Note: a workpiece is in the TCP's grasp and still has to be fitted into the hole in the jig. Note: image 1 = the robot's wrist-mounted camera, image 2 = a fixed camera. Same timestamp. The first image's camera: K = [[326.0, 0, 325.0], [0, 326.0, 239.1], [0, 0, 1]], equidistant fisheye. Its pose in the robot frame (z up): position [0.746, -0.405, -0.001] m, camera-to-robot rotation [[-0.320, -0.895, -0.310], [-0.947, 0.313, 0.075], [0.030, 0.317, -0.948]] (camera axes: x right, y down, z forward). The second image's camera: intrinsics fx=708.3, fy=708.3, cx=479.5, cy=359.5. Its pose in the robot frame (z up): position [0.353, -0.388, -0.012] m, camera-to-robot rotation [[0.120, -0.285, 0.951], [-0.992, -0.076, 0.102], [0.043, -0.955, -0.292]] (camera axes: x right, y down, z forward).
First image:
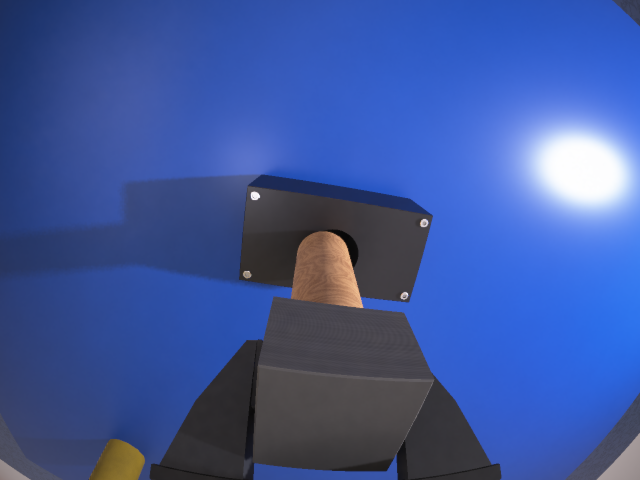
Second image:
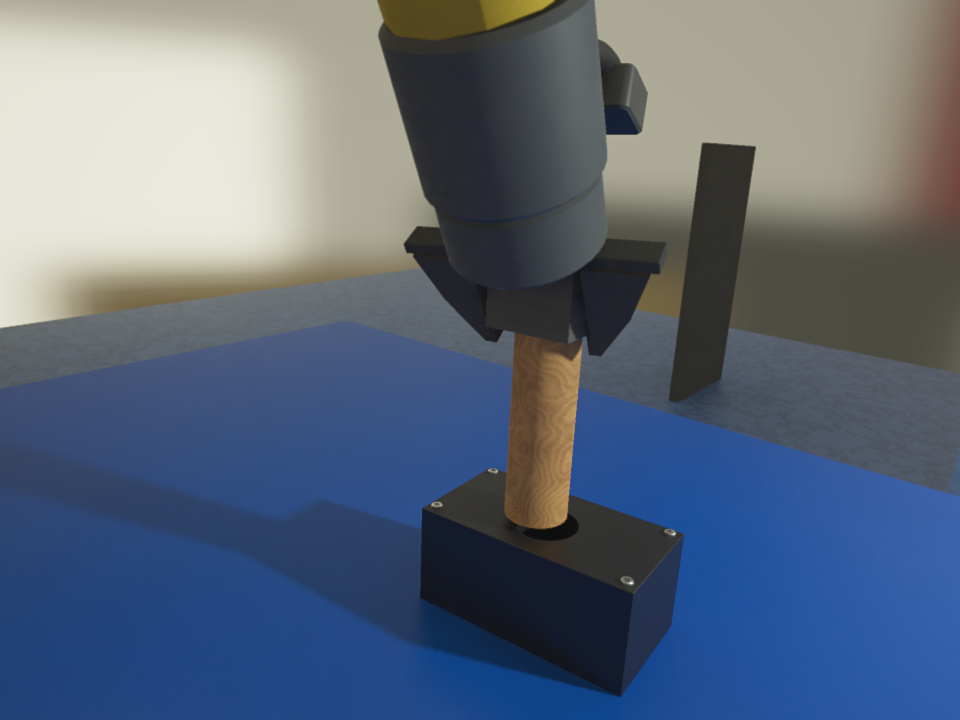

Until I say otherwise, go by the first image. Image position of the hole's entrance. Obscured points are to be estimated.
(332, 254)
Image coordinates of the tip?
(322, 255)
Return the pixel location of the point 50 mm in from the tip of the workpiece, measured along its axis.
(325, 294)
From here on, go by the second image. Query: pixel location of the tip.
(535, 512)
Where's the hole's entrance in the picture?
(545, 523)
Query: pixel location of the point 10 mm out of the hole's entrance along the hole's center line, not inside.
(547, 505)
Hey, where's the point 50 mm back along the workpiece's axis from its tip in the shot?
(542, 420)
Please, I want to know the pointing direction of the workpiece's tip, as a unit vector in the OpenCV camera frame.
[-0.04, 0.96, 0.29]
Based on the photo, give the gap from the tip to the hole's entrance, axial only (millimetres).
4 mm
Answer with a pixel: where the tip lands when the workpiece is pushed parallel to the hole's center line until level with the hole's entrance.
(535, 519)
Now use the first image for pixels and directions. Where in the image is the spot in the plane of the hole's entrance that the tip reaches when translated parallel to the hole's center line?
(322, 253)
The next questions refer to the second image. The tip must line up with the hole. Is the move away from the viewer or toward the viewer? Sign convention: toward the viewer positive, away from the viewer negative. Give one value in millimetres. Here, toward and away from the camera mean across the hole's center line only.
3
